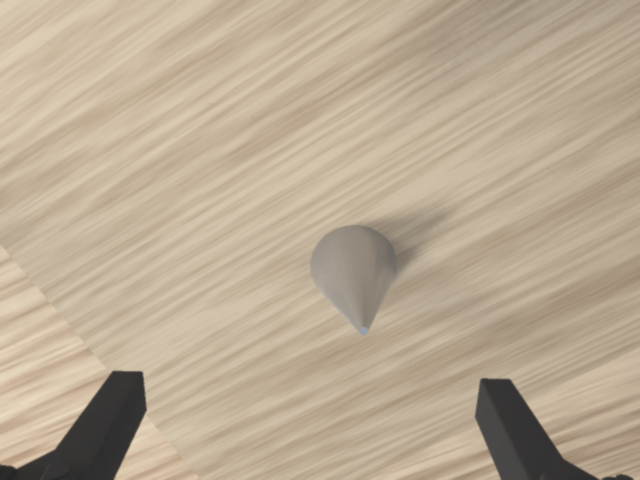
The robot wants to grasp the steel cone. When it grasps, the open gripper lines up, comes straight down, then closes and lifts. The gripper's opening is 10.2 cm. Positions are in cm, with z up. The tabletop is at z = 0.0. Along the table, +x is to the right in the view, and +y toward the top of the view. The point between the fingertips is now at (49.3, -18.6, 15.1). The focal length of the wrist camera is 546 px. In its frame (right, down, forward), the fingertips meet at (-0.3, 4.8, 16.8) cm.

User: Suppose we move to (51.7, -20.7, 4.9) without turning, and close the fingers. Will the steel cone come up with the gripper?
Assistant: Yes
